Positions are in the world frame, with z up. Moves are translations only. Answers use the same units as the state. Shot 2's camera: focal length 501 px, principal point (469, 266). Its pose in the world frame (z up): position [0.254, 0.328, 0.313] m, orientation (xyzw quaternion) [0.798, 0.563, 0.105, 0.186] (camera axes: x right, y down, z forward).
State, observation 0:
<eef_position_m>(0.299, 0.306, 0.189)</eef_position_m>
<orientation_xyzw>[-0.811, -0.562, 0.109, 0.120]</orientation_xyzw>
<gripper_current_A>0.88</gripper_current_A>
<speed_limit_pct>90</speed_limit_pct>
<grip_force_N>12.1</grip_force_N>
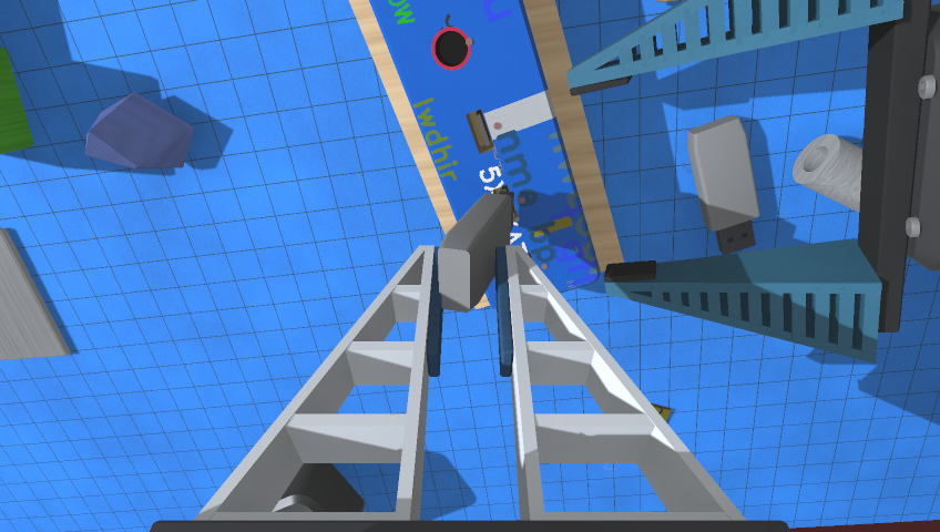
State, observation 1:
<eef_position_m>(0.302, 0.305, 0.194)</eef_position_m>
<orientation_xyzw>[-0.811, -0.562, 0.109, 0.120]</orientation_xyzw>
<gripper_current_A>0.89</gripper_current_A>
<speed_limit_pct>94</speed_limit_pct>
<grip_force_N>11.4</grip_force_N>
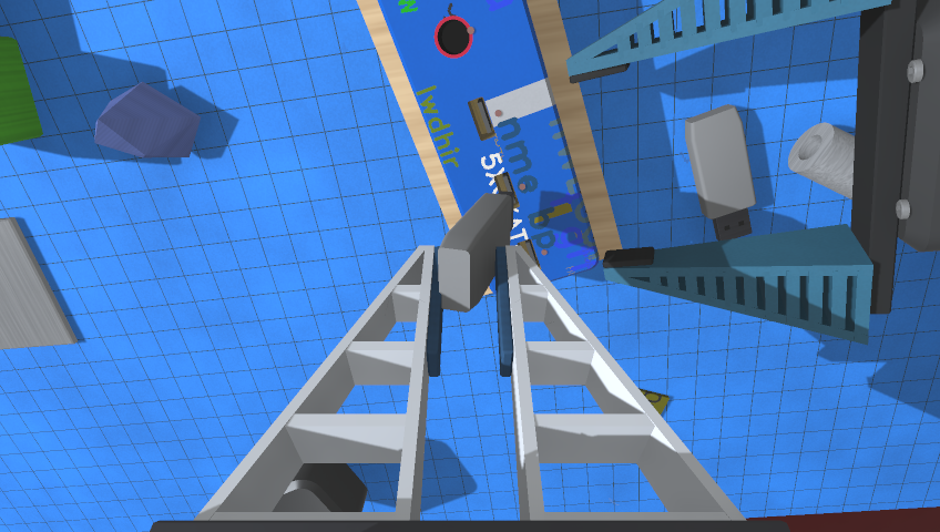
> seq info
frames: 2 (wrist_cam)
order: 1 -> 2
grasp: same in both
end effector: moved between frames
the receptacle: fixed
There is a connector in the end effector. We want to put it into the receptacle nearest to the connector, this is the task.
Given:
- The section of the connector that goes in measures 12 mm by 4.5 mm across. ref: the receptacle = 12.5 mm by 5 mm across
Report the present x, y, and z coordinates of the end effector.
(0.302, 0.305, 0.194)
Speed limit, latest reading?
94%
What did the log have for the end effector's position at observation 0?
(0.299, 0.306, 0.189)
